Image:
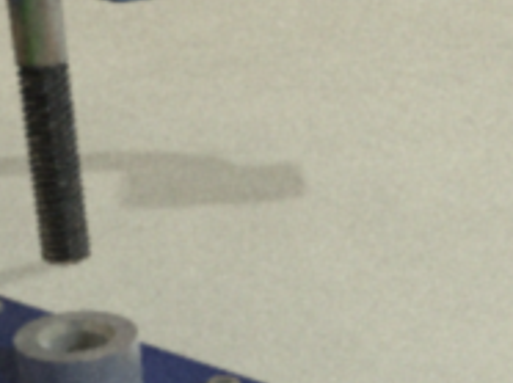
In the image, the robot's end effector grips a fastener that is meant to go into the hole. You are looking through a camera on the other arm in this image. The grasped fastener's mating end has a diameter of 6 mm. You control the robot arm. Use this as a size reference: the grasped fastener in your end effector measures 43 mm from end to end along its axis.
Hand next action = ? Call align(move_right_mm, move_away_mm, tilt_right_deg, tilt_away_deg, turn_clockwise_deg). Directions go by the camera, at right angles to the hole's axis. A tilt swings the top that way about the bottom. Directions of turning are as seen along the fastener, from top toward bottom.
align(0.0, -0.1, 0, 0, 0)

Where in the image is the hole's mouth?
[76, 335]

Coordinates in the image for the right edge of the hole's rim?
[106, 332]

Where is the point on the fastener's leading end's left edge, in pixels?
[41, 258]

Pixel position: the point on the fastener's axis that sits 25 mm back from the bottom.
[38, 33]

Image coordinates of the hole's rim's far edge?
[74, 323]

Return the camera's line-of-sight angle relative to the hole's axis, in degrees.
66°

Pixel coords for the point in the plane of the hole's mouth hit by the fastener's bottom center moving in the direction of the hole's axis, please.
[76, 335]

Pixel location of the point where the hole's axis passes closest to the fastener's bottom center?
[66, 257]

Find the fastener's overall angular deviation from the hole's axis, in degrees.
0°
